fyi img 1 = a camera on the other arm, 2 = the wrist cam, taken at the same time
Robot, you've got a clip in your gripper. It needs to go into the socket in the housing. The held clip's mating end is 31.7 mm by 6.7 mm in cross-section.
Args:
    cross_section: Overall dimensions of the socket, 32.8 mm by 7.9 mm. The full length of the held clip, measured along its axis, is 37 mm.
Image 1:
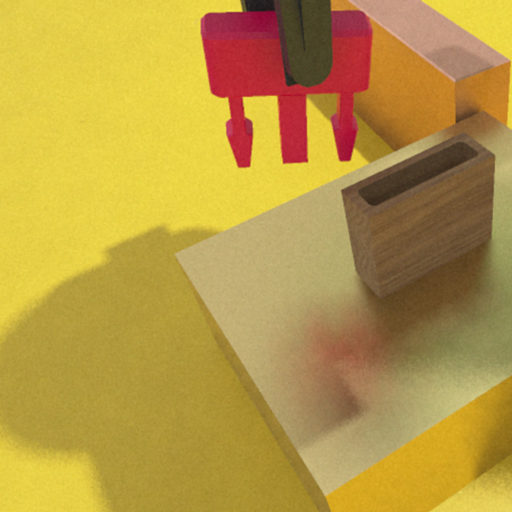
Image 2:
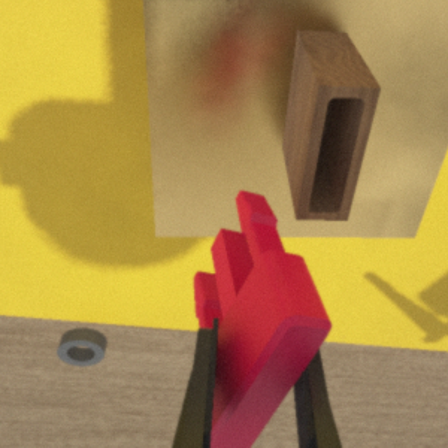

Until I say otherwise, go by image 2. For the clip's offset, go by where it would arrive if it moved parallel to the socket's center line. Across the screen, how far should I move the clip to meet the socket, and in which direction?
27 mm to the right

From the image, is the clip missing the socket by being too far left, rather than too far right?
Yes

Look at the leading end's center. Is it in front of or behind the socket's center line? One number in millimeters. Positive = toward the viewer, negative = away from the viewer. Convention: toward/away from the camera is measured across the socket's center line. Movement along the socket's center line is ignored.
-17

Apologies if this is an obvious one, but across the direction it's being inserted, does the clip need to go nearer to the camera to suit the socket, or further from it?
nearer

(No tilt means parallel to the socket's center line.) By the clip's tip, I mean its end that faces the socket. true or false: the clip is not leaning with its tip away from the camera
false

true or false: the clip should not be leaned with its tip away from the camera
true

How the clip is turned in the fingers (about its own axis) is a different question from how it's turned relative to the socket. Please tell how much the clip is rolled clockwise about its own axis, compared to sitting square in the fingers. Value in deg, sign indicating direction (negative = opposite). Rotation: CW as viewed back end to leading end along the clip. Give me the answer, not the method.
+22

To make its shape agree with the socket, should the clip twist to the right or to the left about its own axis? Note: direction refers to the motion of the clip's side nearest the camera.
Left

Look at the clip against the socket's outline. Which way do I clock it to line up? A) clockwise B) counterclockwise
B

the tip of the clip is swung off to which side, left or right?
left

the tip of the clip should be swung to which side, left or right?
right

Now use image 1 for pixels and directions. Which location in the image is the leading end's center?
(294, 155)

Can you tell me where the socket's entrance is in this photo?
(419, 172)

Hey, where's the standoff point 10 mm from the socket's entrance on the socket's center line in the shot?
(417, 138)

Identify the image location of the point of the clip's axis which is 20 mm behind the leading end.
(291, 89)

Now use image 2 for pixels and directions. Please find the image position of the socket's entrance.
(334, 160)

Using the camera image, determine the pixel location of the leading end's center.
(227, 239)

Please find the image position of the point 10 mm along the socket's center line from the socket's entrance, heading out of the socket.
(345, 191)

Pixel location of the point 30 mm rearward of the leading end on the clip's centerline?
(255, 357)

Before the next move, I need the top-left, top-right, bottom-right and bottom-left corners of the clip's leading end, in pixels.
(240, 189), (265, 196), (216, 283), (192, 279)

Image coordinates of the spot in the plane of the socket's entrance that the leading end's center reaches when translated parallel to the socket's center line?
(227, 230)

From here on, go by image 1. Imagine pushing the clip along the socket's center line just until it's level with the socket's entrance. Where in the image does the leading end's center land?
(296, 163)

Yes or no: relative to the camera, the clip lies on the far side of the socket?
Yes

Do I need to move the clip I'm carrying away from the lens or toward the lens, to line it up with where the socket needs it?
I need to move it toward the lens.
